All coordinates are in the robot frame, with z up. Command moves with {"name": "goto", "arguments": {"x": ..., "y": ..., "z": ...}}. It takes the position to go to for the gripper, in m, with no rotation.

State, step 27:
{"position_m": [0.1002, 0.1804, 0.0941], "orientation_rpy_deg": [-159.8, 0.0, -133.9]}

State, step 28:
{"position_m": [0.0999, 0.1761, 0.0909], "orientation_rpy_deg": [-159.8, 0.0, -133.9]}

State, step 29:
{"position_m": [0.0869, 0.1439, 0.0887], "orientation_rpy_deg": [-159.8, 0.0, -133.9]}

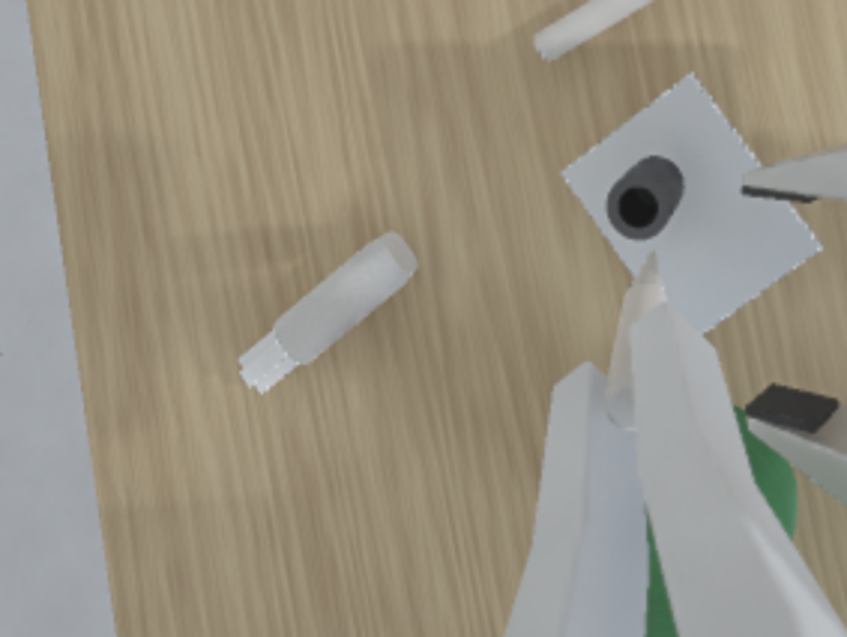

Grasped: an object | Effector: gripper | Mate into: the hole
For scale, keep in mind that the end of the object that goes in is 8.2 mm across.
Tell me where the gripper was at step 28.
[0.0999, 0.1761, 0.0909]
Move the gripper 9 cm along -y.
{"name": "goto", "arguments": {"x": 0.0869, "y": 0.0539, "z": 0.0887}}
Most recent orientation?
[-159.8, 0.0, -133.9]
